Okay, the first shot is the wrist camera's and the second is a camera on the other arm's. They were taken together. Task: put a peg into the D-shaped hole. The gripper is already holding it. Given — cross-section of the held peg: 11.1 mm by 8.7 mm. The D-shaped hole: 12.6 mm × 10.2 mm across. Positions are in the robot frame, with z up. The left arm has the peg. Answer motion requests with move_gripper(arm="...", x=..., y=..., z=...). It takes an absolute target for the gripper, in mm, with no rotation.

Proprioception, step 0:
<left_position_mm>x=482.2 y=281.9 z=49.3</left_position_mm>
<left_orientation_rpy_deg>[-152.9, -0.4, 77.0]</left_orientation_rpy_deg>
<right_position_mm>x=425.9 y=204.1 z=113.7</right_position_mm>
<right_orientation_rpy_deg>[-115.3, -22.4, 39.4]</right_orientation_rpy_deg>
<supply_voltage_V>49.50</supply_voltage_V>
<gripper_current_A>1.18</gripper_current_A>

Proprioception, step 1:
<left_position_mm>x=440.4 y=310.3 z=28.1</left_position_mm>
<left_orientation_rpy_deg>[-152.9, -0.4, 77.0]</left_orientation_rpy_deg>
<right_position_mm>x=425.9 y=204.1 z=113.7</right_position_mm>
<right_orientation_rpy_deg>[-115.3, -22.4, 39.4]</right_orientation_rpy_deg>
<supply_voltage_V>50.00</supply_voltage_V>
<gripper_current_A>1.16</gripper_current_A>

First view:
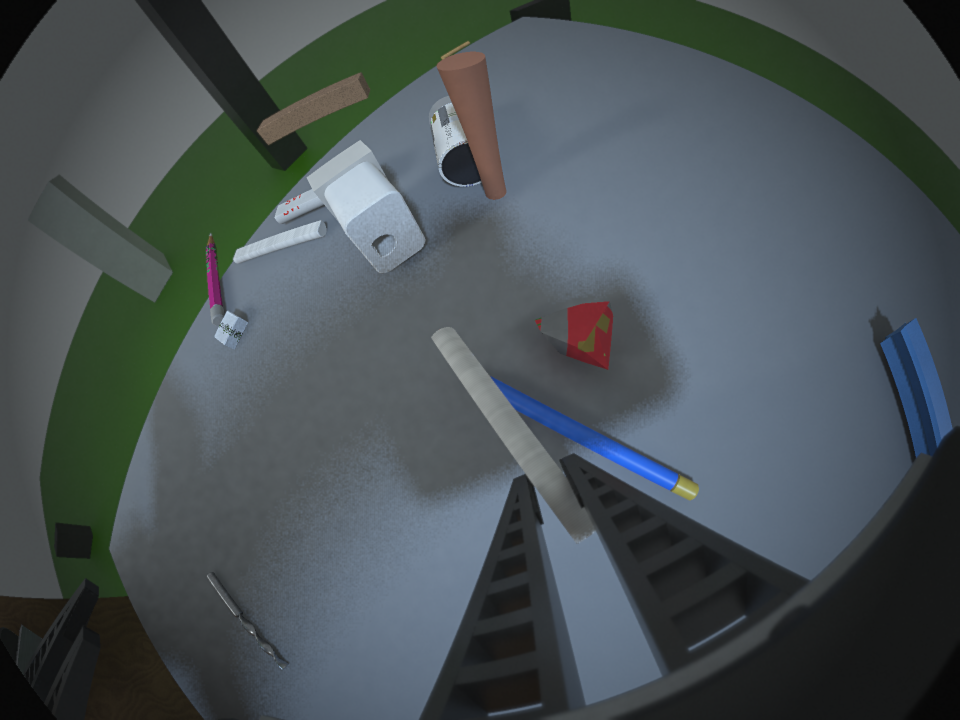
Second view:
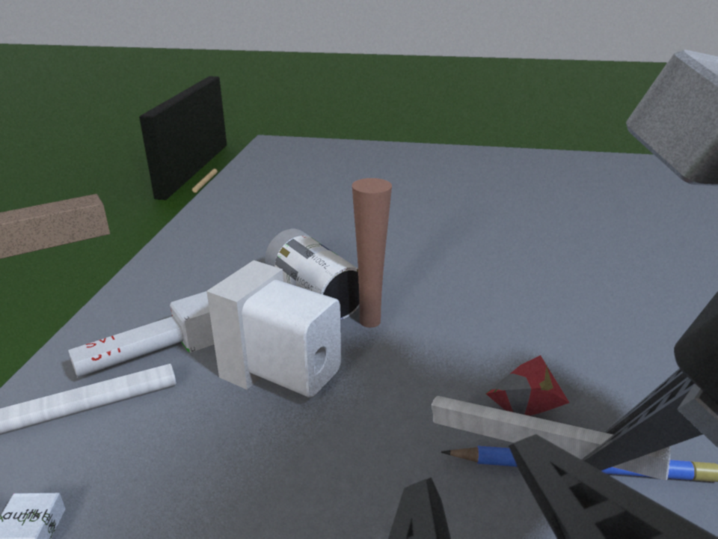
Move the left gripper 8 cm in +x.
move_gripper(arm="left", x=520.4, y=310.3, z=28.1)

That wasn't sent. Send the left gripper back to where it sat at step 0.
move_gripper(arm="left", x=482.2, y=281.9, z=49.3)

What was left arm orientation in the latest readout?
[-152.9, -0.4, 77.0]
